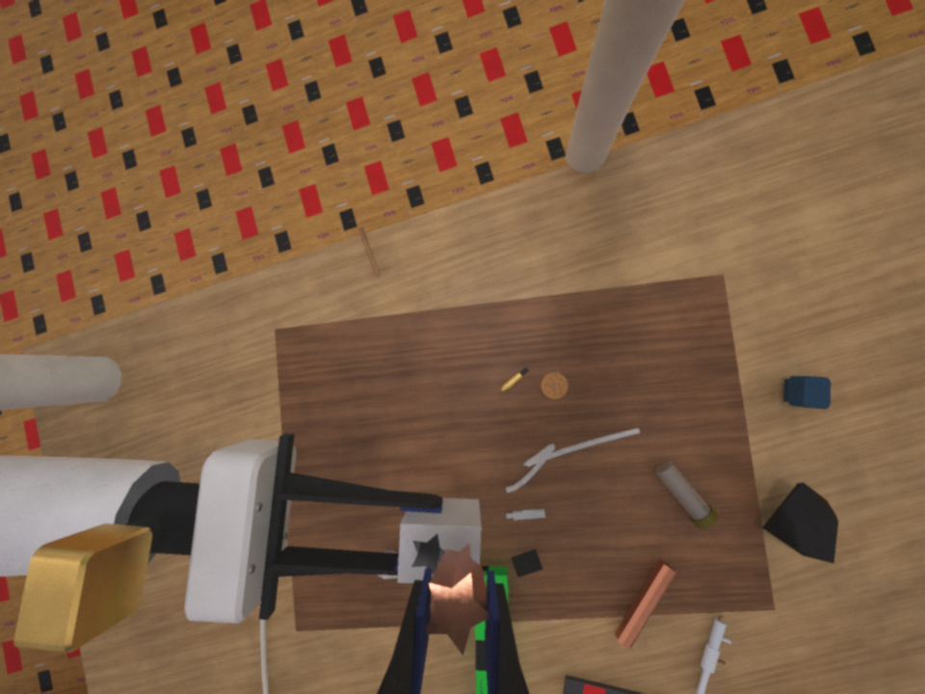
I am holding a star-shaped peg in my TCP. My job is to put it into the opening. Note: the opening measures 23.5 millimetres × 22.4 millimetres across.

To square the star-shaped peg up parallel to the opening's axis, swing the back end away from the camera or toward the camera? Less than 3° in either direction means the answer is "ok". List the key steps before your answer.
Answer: If it were straight, the star-shaped peg would be seen about 25° from end-on
It's seen about 7° from end-on
Its back end leans 25 - 7 = 18° toward the camera, so its tip points away from the camera
Answer: away

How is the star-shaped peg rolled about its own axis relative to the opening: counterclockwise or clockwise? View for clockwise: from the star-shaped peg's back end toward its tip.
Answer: clockwise
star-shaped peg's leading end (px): (461, 563)
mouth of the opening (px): (429, 554)
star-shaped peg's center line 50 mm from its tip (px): (459, 580)
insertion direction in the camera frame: [-0.01, 0.07, 1.00]
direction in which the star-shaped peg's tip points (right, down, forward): [-0.01, 0.37, 0.93]
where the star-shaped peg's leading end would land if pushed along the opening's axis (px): (461, 555)
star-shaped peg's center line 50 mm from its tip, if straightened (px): (459, 622)
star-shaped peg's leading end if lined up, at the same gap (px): (428, 562)
